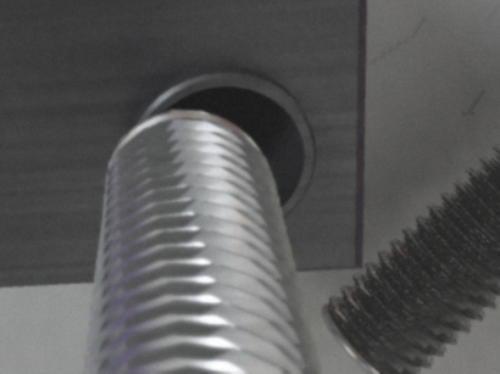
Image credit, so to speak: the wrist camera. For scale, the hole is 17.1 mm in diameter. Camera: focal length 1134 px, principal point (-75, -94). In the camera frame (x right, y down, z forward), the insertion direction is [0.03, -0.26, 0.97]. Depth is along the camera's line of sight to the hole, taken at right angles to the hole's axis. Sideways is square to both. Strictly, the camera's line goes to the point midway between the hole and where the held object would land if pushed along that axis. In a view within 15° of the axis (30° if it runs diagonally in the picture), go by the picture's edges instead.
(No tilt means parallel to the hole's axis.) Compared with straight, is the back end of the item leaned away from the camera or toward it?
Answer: Toward the camera
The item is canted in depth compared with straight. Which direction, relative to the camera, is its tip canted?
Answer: Away from the camera
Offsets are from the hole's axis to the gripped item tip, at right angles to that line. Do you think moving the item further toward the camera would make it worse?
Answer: Yes
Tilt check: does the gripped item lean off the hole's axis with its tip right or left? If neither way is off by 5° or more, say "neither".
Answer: Right
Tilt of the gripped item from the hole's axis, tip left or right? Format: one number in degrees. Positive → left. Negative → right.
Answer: -6.6
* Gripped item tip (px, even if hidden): (188, 184)
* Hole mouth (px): (222, 161)
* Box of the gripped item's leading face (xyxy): [112, 113, 266, 254]
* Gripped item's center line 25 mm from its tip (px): (196, 320)
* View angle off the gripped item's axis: 23.2°
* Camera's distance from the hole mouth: 12.7 cm
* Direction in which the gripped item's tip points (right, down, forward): [0.20, -0.17, 0.97]
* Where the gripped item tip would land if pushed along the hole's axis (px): (169, 134)
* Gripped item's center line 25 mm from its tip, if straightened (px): (251, 350)
